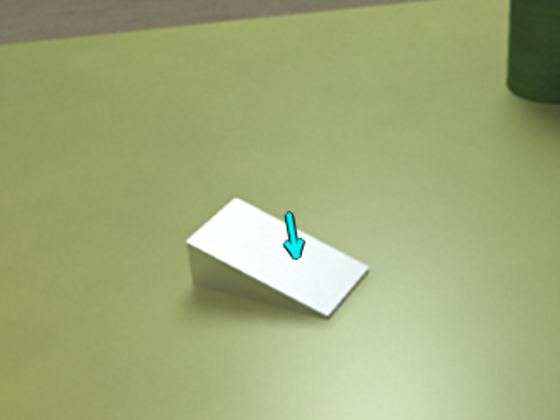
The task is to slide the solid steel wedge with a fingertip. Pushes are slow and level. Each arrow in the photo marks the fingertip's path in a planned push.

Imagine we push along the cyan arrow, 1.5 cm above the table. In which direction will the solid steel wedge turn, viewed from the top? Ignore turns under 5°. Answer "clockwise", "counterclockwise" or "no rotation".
clockwise
